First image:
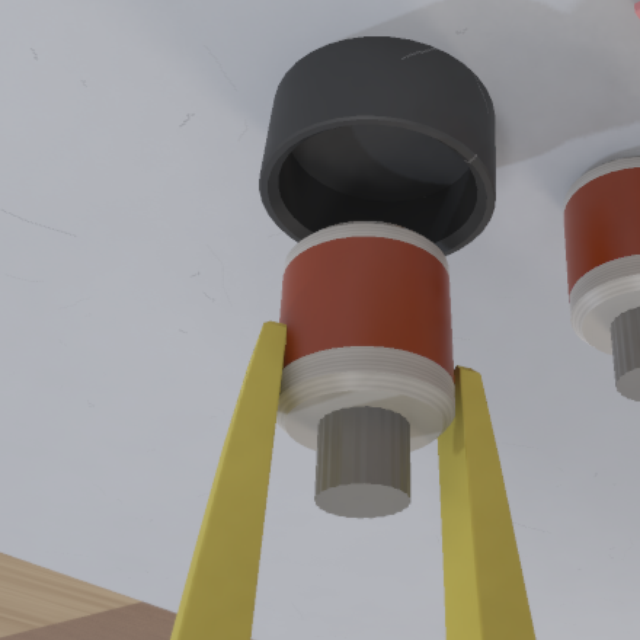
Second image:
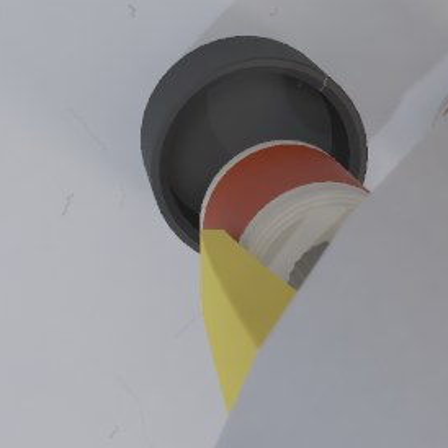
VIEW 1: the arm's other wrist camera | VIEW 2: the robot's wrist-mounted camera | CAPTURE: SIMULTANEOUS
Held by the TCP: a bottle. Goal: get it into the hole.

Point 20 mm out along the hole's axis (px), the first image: (368, 295)
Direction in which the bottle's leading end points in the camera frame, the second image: [-0.25, -0.23, 0.94]
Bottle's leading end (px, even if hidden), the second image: (274, 212)
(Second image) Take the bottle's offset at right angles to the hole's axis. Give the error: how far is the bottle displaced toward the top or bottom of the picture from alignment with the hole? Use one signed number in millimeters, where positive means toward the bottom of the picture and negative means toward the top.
+5.7 mm
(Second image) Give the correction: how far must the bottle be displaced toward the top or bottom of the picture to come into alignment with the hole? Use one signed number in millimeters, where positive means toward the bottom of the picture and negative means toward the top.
-5.7 mm
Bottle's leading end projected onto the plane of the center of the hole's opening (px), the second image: (263, 193)
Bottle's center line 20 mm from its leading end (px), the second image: (309, 255)
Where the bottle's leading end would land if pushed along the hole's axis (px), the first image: (370, 219)
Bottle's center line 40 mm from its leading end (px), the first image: (363, 482)
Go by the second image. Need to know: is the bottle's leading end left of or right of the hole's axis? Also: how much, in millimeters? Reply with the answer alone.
Right, 0.4 mm
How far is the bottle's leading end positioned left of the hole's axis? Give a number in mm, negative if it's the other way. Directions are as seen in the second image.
-0.4
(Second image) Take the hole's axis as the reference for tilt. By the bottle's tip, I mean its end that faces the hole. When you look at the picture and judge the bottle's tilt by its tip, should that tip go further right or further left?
The tip should go further right.
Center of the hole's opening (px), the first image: (377, 200)
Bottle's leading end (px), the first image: (366, 263)
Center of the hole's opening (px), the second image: (261, 165)
